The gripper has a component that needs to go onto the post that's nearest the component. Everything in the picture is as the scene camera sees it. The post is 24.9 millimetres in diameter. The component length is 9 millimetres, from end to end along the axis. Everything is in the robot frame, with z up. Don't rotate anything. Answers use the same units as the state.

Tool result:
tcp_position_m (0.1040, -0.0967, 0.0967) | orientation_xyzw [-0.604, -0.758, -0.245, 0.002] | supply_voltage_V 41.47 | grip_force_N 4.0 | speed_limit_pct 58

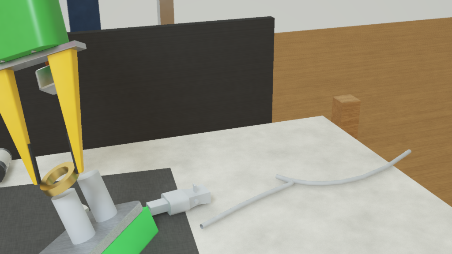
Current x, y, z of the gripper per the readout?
(0.1040, -0.0967, 0.0967)

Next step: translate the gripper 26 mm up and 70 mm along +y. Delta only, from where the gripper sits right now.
(0.0000, 0.0700, 0.0260)
